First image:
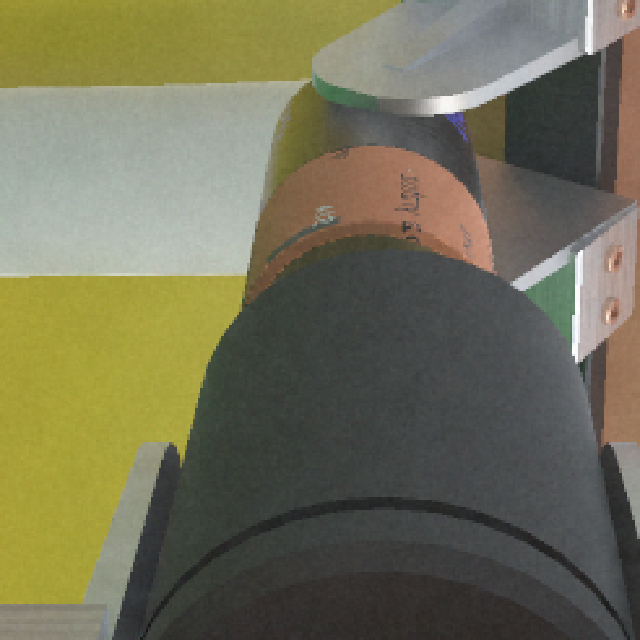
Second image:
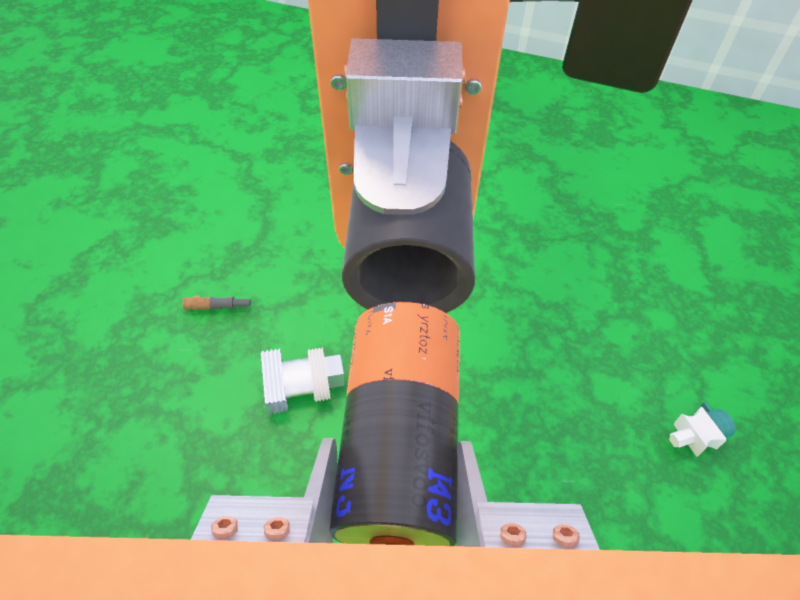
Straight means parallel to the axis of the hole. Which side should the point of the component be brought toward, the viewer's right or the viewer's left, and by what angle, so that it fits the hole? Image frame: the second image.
The viewer's left, 2°

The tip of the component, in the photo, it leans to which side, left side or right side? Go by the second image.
right

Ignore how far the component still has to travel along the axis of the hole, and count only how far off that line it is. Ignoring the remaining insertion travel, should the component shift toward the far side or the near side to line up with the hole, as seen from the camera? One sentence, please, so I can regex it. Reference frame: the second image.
It should shift toward the near side.
